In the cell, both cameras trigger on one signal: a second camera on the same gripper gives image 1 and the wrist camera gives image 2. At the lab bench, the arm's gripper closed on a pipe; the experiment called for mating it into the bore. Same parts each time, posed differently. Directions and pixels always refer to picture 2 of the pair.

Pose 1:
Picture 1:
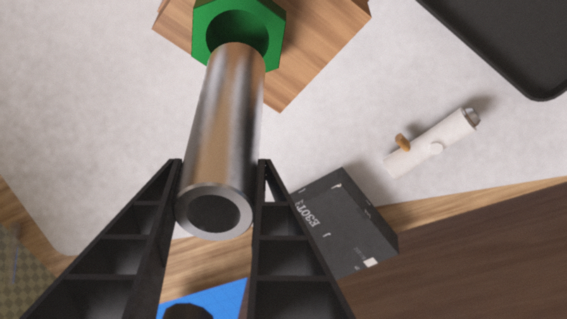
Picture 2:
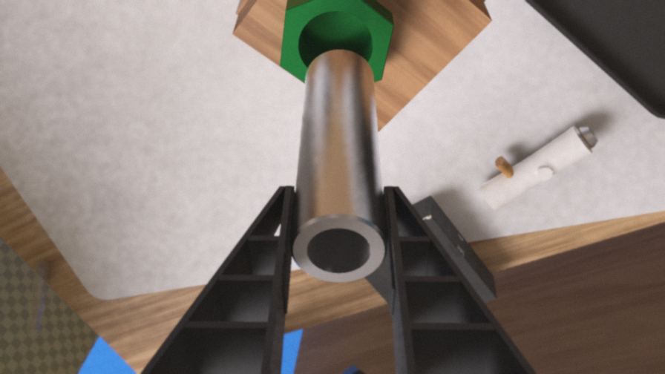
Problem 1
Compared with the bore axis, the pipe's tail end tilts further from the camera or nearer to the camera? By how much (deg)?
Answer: 0°
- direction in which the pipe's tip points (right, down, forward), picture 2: [0.02, -0.64, 0.77]

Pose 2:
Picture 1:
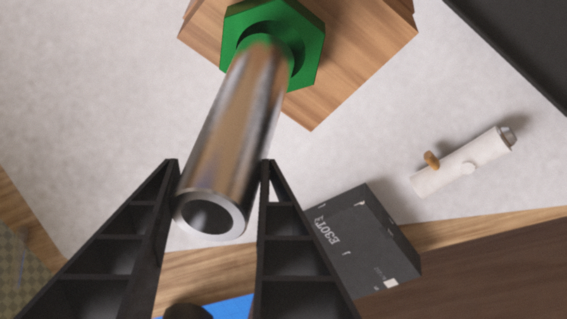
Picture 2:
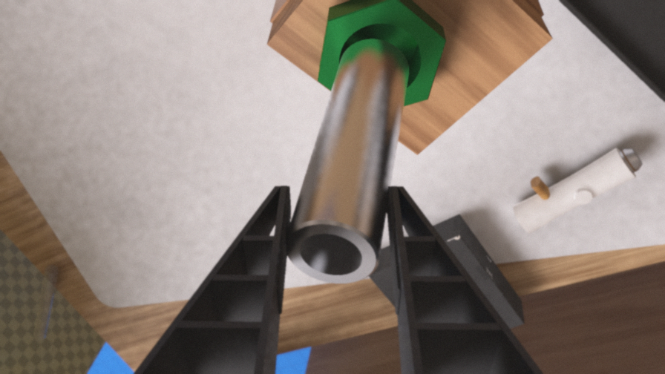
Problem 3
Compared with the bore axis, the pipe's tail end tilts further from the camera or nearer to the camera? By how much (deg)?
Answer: further, 4°
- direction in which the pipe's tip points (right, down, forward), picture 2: [0.18, -0.69, 0.70]

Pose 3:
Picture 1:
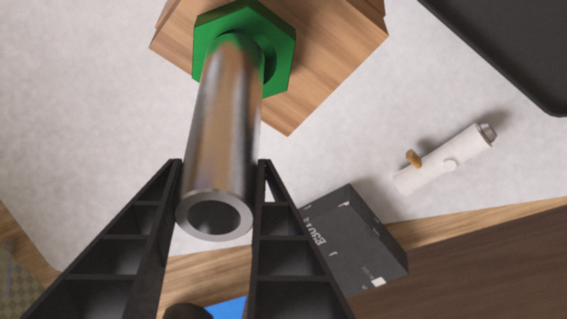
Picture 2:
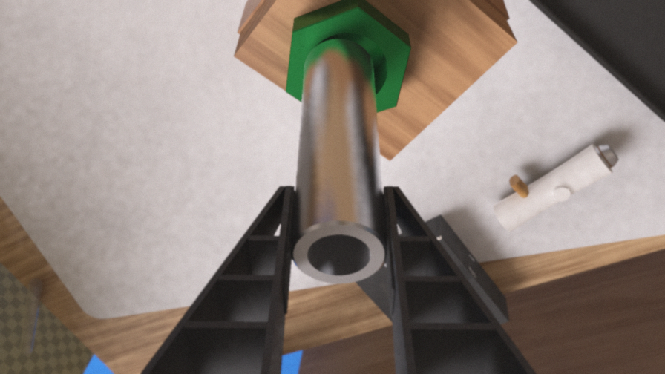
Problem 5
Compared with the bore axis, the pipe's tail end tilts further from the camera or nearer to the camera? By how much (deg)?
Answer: further, 4°
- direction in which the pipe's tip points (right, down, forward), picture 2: [0.01, -0.69, 0.72]

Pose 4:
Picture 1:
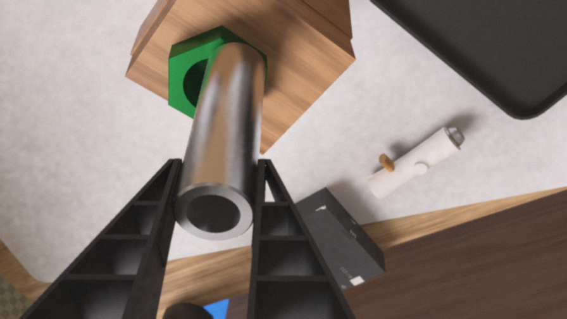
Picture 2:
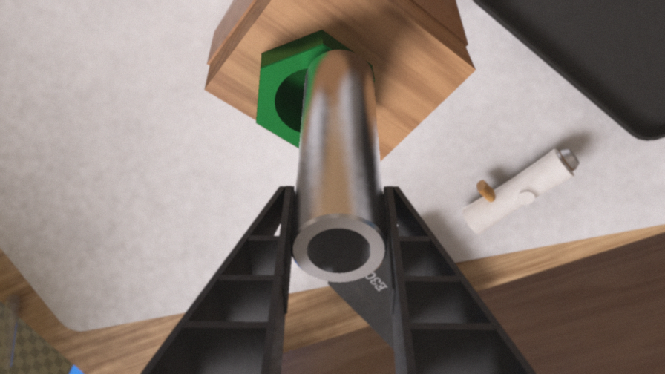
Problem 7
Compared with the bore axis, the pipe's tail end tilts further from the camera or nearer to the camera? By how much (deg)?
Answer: nearer, 1°
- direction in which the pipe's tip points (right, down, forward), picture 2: [0.01, -0.64, 0.77]
